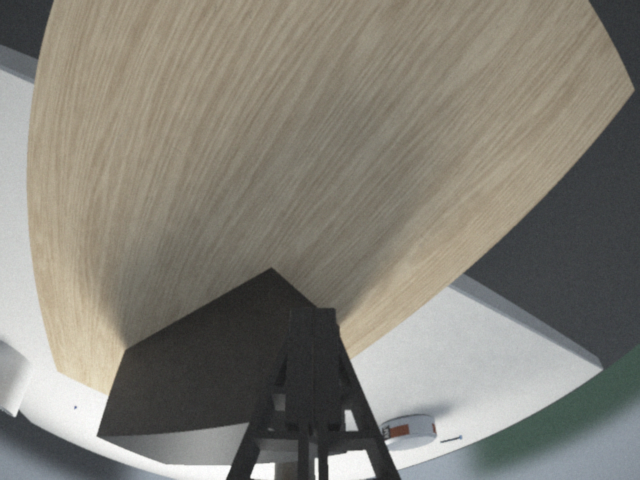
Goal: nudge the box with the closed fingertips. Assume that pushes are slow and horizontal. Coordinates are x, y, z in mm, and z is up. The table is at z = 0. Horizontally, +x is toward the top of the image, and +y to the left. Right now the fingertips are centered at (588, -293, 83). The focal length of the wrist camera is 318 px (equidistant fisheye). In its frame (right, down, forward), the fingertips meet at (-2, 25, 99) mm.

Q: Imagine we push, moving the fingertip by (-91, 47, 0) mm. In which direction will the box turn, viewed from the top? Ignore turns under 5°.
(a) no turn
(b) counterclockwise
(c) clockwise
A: a
